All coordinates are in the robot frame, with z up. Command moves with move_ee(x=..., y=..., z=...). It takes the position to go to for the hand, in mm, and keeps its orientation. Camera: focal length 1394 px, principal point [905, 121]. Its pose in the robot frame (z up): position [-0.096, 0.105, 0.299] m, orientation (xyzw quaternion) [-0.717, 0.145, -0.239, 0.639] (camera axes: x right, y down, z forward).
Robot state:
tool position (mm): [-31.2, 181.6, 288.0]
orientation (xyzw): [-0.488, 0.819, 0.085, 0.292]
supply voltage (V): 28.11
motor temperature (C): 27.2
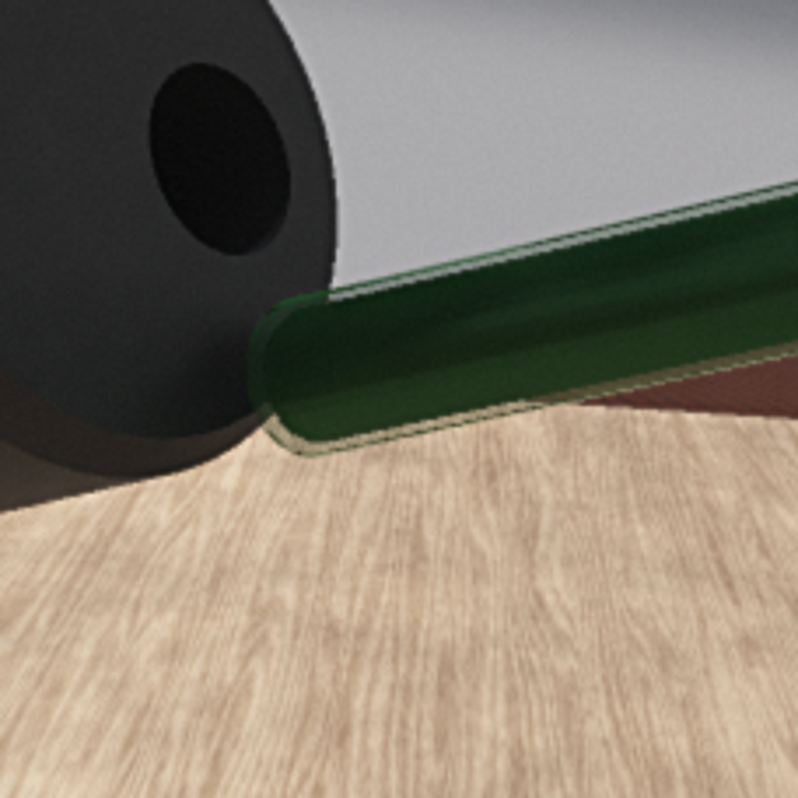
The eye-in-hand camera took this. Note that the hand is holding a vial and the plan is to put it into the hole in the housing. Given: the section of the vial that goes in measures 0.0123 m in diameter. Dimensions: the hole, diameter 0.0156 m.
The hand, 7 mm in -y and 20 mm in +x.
move_ee(x=-11.2, y=174.6, z=288.0)
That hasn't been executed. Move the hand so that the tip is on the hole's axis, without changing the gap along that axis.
move_ee(x=-35.3, y=187.8, z=304.5)
